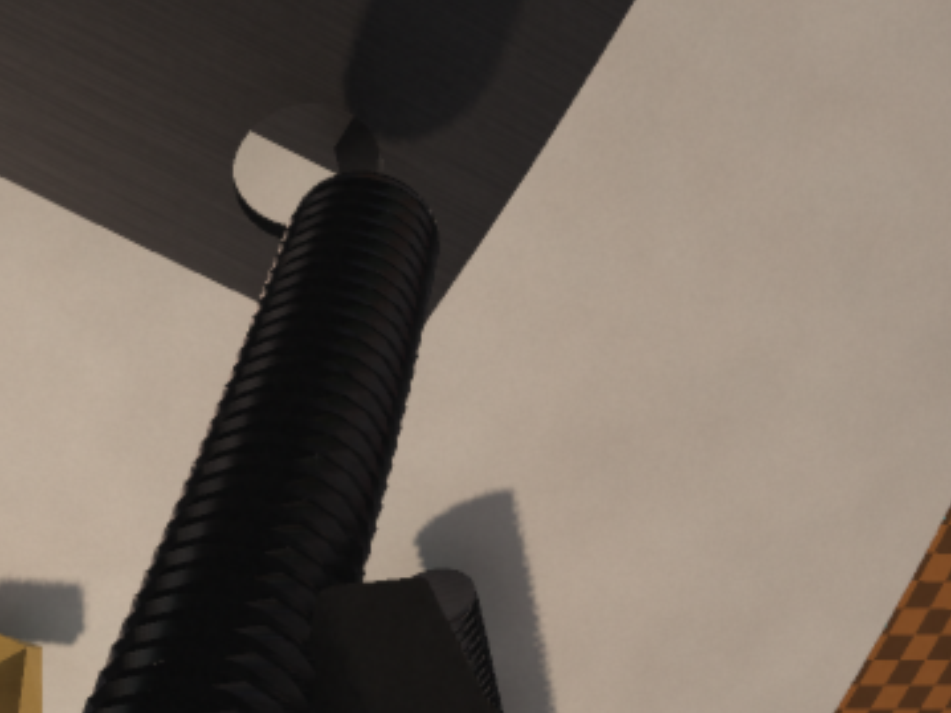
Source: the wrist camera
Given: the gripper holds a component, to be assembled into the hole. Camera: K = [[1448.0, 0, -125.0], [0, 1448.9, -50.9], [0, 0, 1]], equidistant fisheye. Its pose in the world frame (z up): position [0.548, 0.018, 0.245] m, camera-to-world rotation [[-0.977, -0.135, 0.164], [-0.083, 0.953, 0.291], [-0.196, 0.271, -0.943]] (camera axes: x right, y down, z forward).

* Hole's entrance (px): (308, 174)
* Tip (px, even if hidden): (365, 234)
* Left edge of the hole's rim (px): (234, 191)
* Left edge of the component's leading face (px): (298, 240)
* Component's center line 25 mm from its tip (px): (320, 382)
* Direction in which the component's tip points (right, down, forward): [0.43, -0.36, 0.83]
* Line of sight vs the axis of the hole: 25 degrees
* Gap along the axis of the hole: 1.41 cm
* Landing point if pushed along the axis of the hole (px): (350, 177)
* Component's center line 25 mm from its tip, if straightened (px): (395, 363)
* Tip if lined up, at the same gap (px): (318, 231)

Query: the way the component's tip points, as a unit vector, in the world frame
[-0.24, -0.13, -0.96]

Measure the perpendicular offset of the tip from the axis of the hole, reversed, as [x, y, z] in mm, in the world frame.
[4.9, 0.4, 0.0]

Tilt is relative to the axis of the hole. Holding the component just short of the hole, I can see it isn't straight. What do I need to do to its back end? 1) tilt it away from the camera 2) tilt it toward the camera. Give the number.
2

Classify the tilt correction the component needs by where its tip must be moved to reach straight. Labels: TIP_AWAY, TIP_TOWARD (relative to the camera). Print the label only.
TIP_AWAY

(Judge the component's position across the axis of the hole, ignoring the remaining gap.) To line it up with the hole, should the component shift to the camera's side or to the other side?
the camera's side

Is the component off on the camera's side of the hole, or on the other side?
the other side

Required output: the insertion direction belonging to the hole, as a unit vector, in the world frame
[0.00, 0.00, -1.00]

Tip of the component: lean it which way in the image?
Left

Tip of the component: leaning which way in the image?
Right

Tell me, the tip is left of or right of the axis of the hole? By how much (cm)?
0.46 cm right

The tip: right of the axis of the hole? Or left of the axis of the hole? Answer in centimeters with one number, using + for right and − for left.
0.46
